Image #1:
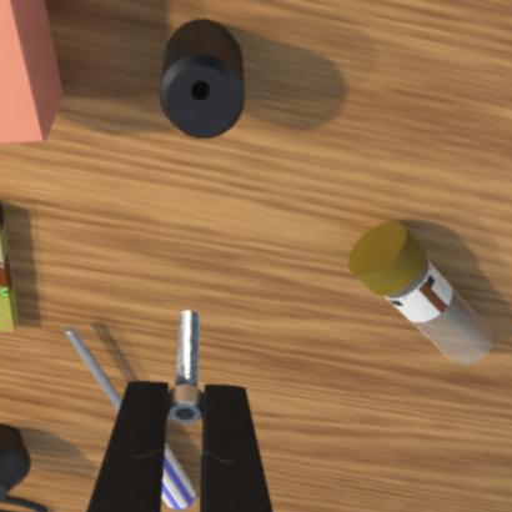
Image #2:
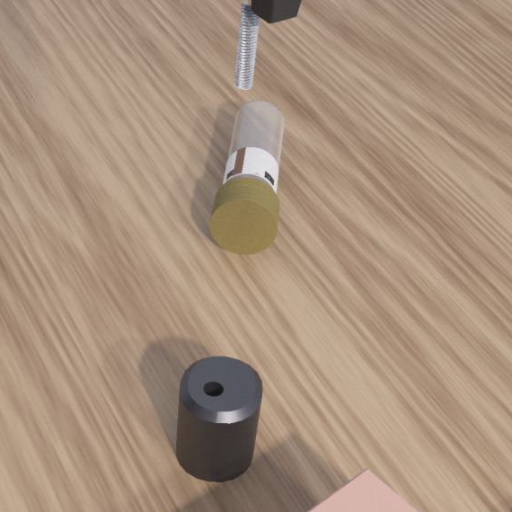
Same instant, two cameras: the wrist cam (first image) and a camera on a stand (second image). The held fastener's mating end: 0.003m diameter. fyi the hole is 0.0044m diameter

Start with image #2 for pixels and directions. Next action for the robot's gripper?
It's lined up and straight, so push it straight in.
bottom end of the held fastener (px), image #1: [190, 316]
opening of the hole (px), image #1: [200, 90]
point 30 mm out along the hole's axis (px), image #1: [197, 162]
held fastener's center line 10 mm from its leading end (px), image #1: [187, 368]
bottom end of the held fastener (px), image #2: [243, 85]
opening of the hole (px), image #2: [213, 389]
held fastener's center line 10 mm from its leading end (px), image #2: [249, 28]
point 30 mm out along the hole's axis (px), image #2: [223, 283]
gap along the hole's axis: 72.5 mm
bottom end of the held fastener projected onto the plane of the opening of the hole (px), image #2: [213, 389]
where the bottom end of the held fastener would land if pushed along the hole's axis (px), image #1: [200, 90]
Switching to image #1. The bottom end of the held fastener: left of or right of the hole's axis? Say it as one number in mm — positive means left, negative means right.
0.0
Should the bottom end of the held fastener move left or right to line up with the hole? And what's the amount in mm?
0.0 mm
